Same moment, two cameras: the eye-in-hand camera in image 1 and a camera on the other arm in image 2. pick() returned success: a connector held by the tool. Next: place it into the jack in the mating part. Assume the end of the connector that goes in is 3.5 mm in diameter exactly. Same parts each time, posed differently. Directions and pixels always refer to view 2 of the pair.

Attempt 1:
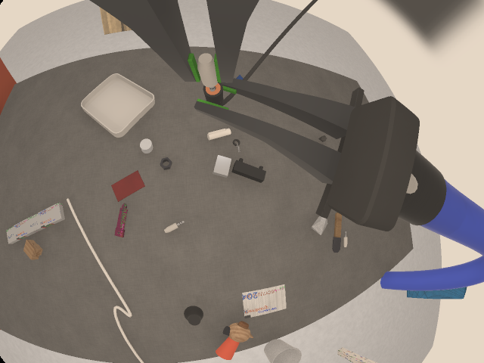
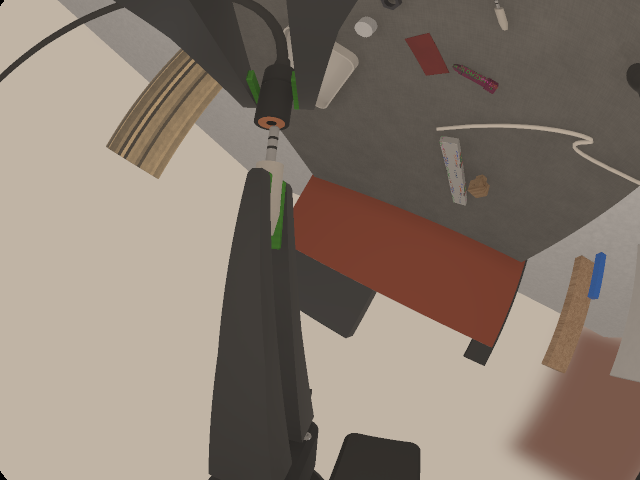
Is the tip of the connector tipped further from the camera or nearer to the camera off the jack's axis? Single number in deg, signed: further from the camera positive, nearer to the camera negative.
-1
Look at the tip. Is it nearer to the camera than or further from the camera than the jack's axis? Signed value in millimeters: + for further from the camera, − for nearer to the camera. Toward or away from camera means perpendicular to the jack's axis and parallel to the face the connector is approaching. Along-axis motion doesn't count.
-0.8

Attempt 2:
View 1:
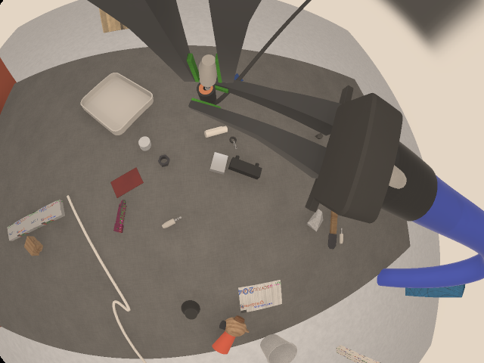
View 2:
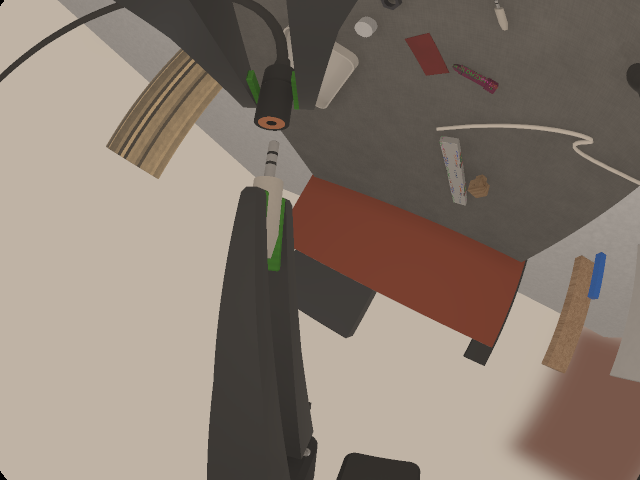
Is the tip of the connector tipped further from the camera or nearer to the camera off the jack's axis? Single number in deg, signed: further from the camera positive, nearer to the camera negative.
6
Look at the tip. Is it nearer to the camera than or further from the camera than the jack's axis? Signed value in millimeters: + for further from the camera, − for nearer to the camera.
-3.8

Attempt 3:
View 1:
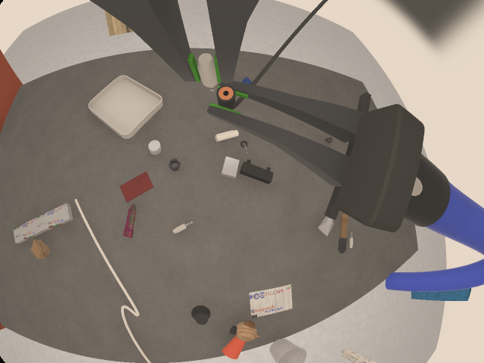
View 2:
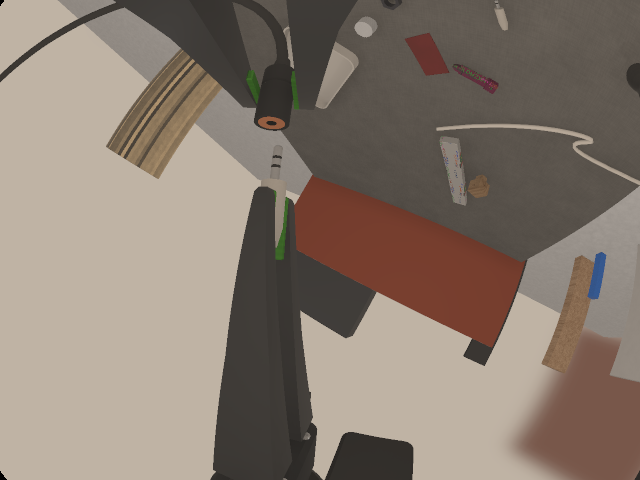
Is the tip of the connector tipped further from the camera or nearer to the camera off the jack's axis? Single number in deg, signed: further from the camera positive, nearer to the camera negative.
0
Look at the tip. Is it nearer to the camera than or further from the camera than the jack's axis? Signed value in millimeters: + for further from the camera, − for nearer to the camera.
7.4

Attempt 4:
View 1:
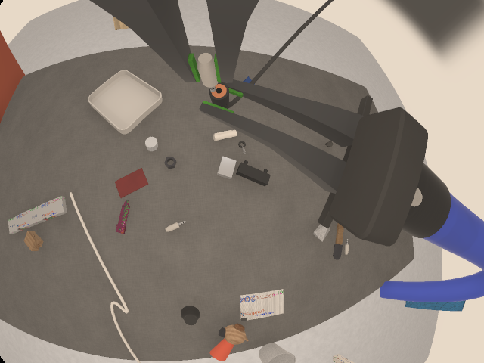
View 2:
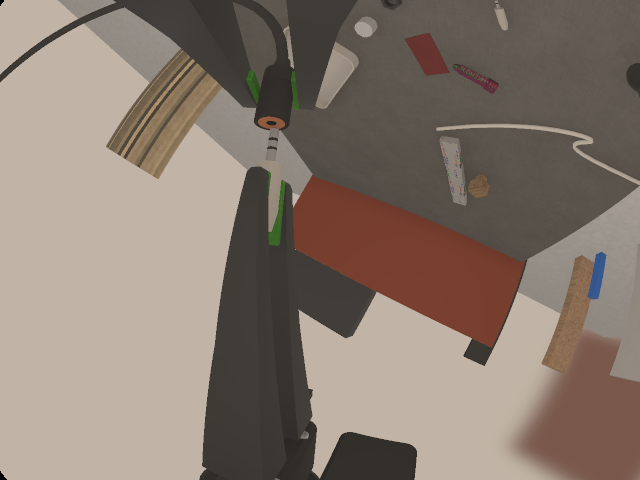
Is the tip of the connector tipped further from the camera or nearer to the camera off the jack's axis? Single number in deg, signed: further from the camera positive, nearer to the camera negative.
-1
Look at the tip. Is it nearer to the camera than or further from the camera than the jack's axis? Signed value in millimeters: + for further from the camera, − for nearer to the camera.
3.4
